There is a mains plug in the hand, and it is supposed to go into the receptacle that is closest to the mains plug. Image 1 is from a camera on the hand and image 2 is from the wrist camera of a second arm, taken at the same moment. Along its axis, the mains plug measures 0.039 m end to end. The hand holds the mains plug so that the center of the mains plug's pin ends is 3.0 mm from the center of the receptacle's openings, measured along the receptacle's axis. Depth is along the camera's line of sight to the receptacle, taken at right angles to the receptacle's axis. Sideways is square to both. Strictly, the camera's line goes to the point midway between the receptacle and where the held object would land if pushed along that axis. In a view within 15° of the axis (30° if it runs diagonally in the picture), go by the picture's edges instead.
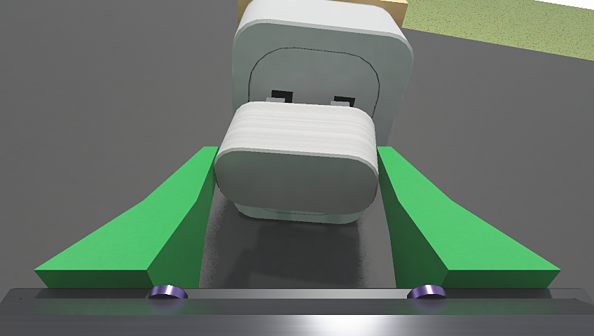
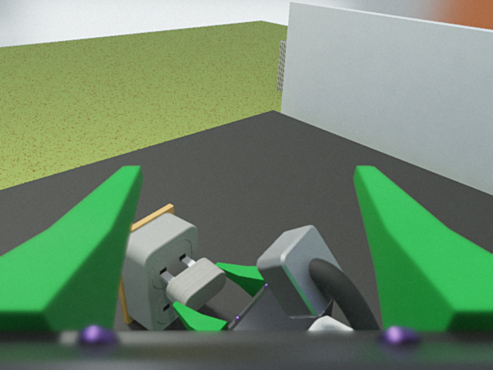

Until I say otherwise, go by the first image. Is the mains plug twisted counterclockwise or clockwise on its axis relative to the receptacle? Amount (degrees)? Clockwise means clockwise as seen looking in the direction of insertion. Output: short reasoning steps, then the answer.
Across its leading end, its midline runs from [267, 101] to [349, 106]
Matched to the receptacle, that would run from [267, 97] to [348, 110]
So it's rolled about 6° counterclockwise
So: Counterclockwise, 6°
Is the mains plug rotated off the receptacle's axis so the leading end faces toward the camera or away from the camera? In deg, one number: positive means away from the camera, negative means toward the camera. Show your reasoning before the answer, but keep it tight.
If it were straight, the mains plug would be seen about 30° from end-on
It's seen about 32° from end-on
Its back end leans 32 - 30 = 2° away from the camera, so its leading end points toward the camera
So: -2
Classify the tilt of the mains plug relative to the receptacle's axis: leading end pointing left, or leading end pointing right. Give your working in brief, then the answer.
Leading end at [307, 103]
30 mm back along its center line: [298, 160]
If it were straight, that would be at [310, 157]
The difference has a component of 12.3 px left
At about 3.56 px/mm, that's 12.3 / 3.56 = 3.5 mm
Its back end leans asin(3.5 / 30) = 7° that way, so its leading end points right
So: Right
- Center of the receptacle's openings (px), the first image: [312, 100]
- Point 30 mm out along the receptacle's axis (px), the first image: [316, 152]
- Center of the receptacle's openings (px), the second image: [173, 264]
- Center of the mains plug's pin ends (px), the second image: [174, 266]
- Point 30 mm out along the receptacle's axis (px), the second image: [200, 280]
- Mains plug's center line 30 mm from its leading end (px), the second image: [198, 286]
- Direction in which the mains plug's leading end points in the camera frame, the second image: [-0.74, -0.41, 0.54]
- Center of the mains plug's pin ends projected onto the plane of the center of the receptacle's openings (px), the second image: [171, 265]
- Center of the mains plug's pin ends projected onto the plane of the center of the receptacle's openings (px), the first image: [307, 99]
